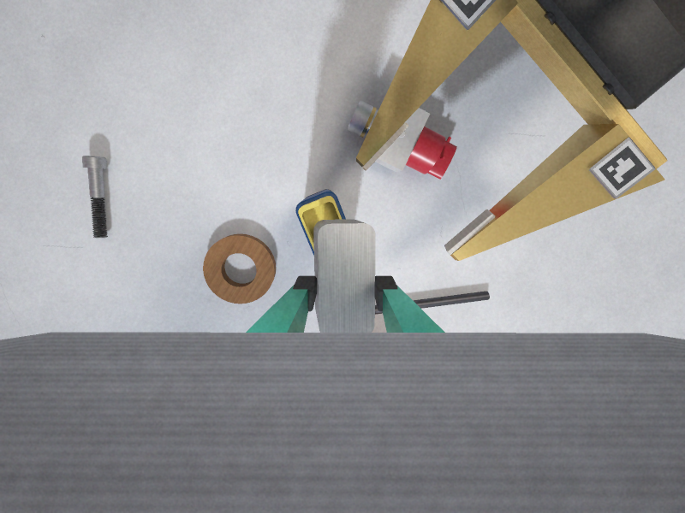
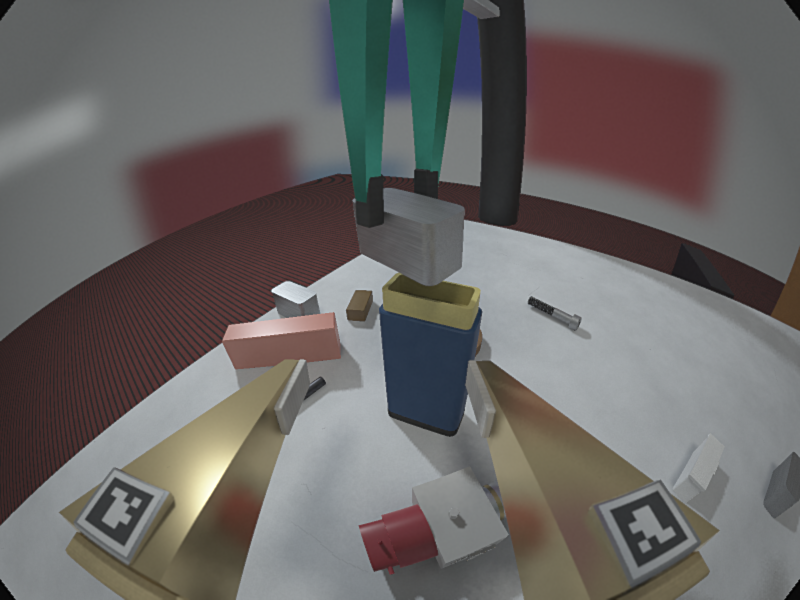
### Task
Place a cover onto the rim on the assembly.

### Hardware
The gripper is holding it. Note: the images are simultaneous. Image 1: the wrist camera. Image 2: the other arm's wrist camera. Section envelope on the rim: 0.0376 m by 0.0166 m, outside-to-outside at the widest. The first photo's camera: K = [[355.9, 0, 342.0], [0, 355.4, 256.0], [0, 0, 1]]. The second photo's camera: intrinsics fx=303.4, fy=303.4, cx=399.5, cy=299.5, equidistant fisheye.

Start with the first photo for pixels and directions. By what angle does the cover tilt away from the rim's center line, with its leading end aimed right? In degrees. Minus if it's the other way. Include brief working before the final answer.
Leading end at [338, 269]
20 mm back along its center line: [345, 280]
If it were straight, that would be at [341, 282]
The difference has a component of 4.6 px right
At about 2.78 px/mm, that's 4.6 / 2.78 = 1.7 mm
Its tail end leans asin(1.7 / 20) = 5° that way, so its leading end points left
So: -5
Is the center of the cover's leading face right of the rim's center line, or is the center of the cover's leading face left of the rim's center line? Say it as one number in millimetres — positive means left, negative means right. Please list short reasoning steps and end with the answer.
Leading end at [338, 269], rim at [330, 241]
Gap along the axis ≈ 11.5 mm
Pushed straight on, it lands at [337, 263]
Its miss has a component of 7.0 px right
Scale that way ≈ 2.26 px/mm
Offset = 7.0 / 2.26 = 3.1 mm
So: -3.1
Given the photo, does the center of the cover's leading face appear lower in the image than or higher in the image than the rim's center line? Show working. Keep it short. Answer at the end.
Leading end at [338, 269], rim at [330, 241]
Gap along the axis ≈ 11.5 mm
Pushed straight on, it lands at [337, 263]
Its miss has a component of 21.5 px down in the image
Scale that way ≈ 2.21 px/mm
Offset = 21.5 / 2.21 = 9.7 mm
So: lower
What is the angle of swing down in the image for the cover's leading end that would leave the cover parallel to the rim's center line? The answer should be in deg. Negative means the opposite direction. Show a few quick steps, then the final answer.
Leading end at [338, 269]
20 mm back along its center line: [345, 280]
If it were straight, that would be at [341, 282]
The difference has a component of 1.7 px up in the image
At about 2.69 px/mm, that's 1.7 / 2.69 = 0.6 mm
Its tail end leans asin(0.6 / 20) = 2° that way, so its leading end points down in the image
So: -2
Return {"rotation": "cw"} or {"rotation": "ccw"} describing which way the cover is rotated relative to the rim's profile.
{"rotation": "cw"}
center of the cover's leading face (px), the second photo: [408, 257]
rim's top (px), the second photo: [431, 288]
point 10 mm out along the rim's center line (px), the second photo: [432, 266]
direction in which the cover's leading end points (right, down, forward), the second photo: [0.07, 0.79, 0.61]
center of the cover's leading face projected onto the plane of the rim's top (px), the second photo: [408, 283]
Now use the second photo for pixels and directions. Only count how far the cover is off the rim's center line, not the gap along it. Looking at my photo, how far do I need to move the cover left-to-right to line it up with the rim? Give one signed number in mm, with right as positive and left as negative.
+9.2 mm
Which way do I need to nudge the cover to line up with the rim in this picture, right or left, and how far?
Right, 9.2 mm
